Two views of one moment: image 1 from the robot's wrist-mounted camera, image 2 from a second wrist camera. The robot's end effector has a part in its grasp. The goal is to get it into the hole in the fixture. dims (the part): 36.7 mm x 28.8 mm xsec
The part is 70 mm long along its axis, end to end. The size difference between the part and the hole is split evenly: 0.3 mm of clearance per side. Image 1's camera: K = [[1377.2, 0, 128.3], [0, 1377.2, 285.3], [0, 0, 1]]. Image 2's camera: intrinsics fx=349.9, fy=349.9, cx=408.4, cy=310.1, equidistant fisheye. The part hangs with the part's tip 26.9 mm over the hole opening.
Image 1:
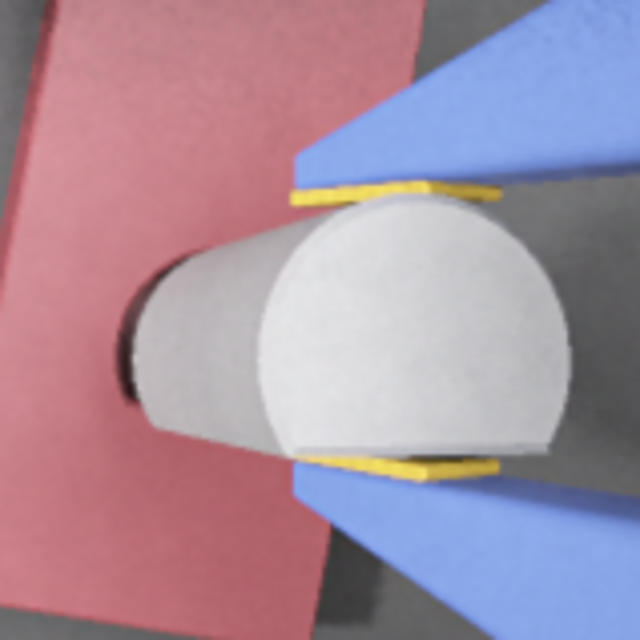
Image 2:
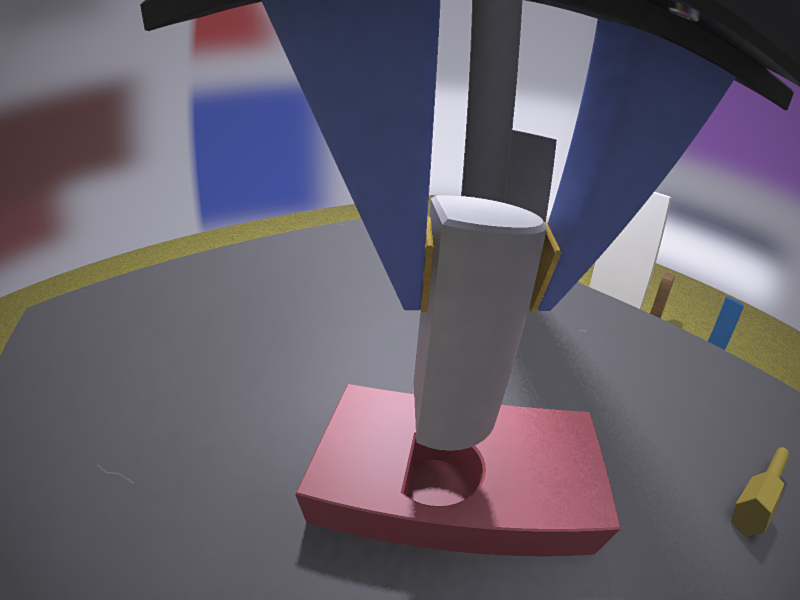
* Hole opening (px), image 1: [222, 356]
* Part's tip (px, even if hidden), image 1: [245, 359]
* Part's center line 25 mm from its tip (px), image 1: [294, 359]
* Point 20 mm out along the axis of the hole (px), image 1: [254, 359]
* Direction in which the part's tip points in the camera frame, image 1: [-0.19, 0.05, 0.98]
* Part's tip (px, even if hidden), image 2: [444, 412]
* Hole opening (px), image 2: [437, 465]
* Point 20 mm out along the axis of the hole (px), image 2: [442, 432]
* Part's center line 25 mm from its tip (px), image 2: [454, 355]
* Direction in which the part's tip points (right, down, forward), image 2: [-0.07, 0.88, 0.48]
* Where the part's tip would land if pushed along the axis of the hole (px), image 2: [436, 458]
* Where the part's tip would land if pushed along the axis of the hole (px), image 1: [204, 355]
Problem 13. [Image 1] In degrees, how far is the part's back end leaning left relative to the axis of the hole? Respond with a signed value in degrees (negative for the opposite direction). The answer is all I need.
0
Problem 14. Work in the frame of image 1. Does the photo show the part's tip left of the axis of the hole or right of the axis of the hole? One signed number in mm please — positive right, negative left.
-3.4
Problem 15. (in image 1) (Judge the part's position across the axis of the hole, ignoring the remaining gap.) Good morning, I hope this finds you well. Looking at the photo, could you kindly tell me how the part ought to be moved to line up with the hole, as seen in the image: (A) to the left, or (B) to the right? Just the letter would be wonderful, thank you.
B
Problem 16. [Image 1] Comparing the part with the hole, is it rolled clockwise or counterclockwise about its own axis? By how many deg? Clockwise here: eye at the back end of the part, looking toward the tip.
Counterclockwise, 11 degrees
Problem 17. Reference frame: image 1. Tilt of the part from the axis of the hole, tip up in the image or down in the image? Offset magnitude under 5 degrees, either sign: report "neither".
neither
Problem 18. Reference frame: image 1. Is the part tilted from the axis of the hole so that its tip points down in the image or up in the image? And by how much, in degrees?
Down, 2 degrees
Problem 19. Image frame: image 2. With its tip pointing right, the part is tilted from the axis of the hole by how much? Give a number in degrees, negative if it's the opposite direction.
-2
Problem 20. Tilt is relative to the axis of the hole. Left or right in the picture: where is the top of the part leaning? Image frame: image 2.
Right
